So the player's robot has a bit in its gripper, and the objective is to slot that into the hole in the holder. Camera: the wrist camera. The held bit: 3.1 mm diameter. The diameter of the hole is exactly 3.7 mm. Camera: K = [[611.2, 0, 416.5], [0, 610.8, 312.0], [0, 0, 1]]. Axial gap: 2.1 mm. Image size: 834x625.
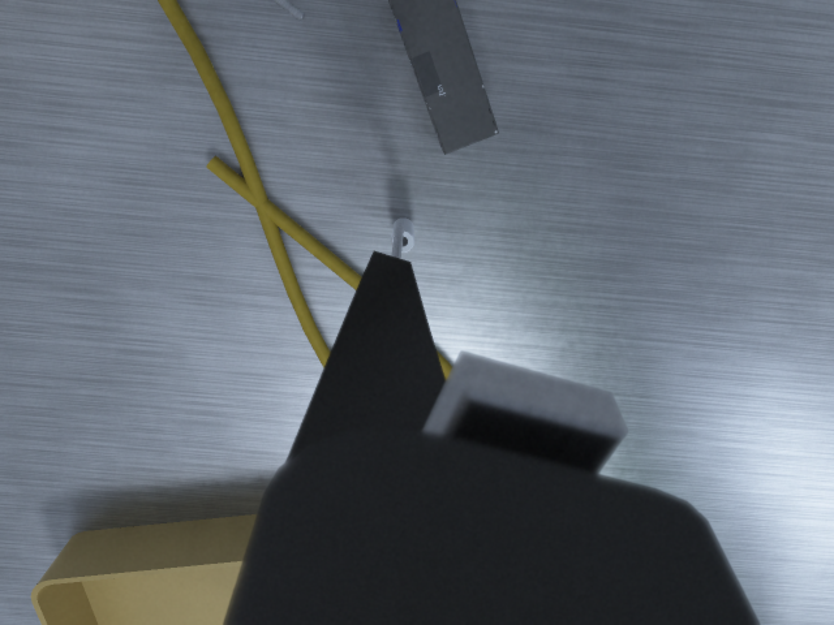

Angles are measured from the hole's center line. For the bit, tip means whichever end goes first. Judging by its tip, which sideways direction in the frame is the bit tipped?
Right
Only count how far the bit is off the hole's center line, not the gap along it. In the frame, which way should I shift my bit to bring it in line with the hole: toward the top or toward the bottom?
bottom
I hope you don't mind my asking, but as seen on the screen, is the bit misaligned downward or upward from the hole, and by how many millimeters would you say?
Upward, 6 mm
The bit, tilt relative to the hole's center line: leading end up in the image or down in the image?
up
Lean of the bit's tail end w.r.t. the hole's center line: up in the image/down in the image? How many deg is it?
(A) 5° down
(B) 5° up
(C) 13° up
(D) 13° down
D
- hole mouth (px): (402, 241)
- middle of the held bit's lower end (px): (399, 226)
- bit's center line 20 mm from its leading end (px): (396, 253)
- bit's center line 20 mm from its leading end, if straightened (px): (399, 240)
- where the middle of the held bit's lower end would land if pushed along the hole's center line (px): (399, 224)
